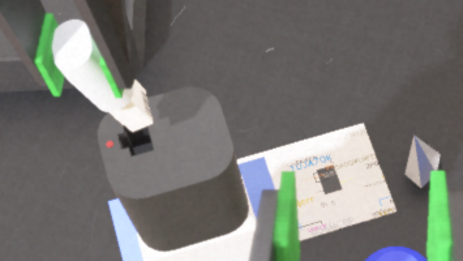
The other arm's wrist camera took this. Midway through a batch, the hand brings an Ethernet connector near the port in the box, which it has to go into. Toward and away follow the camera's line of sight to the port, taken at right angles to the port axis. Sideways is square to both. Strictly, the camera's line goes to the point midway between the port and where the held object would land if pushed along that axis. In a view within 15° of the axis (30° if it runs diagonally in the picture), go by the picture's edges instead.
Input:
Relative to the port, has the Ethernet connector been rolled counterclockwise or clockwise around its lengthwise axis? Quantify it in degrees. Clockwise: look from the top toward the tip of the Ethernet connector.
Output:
clockwise, 2°
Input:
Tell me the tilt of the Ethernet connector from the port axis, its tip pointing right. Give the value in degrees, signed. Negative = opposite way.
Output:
14
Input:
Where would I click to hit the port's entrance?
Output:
(138, 136)
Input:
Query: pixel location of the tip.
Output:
(139, 111)
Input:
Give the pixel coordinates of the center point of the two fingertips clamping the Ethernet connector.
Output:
(92, 74)
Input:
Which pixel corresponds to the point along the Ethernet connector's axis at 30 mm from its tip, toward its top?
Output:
(85, 58)
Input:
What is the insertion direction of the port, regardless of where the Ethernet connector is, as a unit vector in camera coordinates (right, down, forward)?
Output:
[0.00, 0.40, 0.92]
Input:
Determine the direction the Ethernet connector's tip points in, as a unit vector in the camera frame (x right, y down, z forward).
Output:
[0.24, 0.32, 0.92]
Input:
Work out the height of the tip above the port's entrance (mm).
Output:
13.6 mm
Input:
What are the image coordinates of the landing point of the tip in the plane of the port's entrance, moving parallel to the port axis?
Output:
(149, 134)
